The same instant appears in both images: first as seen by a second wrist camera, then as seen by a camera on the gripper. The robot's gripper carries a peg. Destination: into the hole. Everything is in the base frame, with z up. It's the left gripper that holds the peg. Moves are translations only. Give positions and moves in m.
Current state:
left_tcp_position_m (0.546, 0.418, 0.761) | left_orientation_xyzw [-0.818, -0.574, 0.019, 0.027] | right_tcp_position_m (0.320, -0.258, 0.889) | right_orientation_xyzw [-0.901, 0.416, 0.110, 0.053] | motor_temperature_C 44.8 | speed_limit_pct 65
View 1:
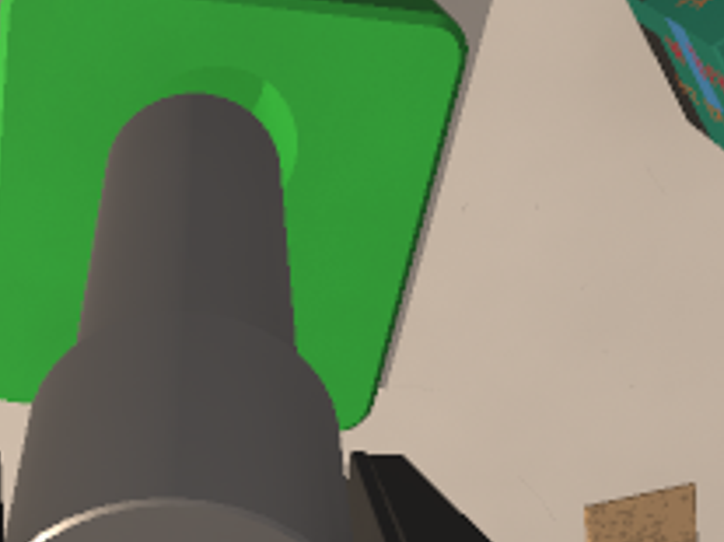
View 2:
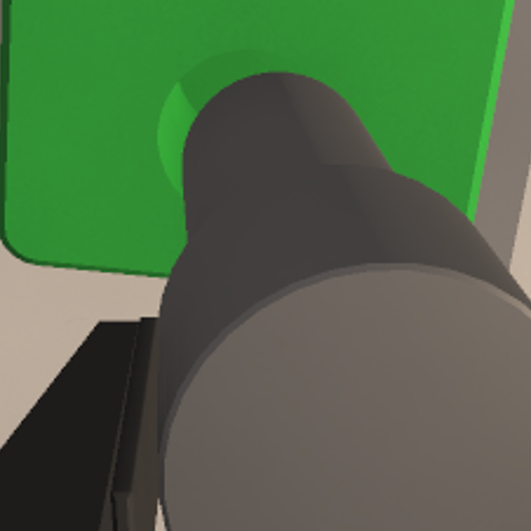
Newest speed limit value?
65%
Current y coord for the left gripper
0.418 m
